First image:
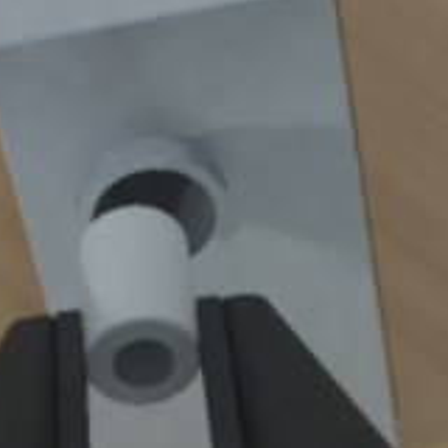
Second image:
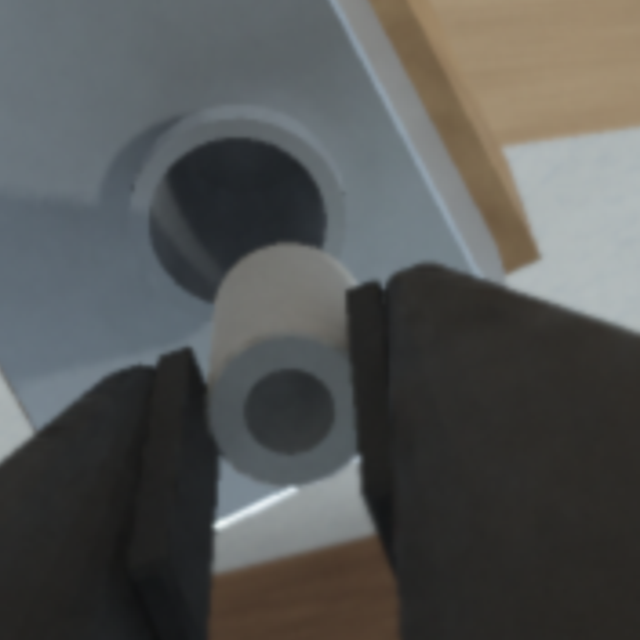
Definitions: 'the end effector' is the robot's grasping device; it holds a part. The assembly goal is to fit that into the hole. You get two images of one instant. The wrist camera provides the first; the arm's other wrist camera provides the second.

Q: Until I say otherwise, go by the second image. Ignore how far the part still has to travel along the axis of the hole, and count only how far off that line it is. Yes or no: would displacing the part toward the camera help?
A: Yes
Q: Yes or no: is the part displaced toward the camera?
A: No
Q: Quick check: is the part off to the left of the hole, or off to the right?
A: It's off to the right.
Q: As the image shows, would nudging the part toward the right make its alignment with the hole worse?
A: Yes
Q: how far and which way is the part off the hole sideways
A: 3.6 mm right
